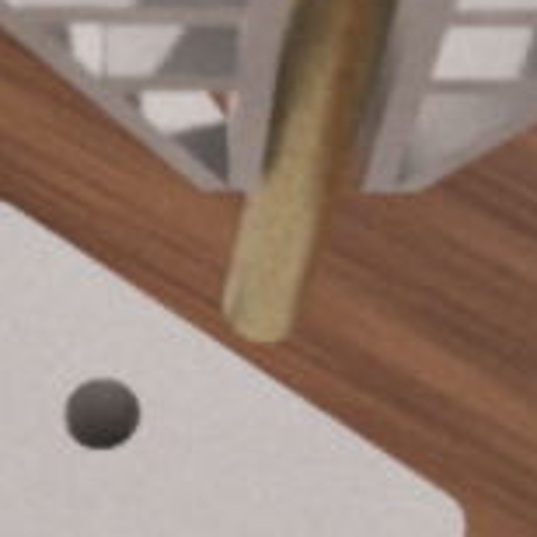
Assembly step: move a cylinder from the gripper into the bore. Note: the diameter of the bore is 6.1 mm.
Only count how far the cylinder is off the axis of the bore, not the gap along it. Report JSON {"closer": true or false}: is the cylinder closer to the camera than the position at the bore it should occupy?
{"closer": false}

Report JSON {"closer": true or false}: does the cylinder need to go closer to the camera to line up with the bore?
{"closer": true}

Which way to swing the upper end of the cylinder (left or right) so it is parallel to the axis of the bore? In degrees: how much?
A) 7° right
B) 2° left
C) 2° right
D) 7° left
D

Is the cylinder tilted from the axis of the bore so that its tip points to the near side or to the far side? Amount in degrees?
1° to the far side
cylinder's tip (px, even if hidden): (262, 307)
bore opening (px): (101, 413)
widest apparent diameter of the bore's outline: 78 px
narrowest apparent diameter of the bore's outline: 72 px
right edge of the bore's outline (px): (140, 408)
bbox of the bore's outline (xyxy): [63, 377, 140, 450]
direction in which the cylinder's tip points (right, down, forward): [-0.04, 0.44, 0.90]
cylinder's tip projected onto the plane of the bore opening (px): (264, 378)
